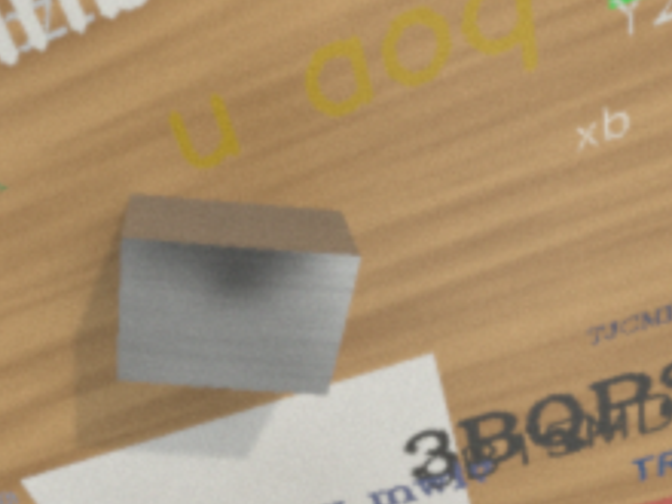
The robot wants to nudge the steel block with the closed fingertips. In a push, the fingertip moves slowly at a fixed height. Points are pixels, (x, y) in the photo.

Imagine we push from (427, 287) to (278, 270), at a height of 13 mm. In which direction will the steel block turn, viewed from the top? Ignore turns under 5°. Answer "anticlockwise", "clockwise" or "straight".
anticlockwise
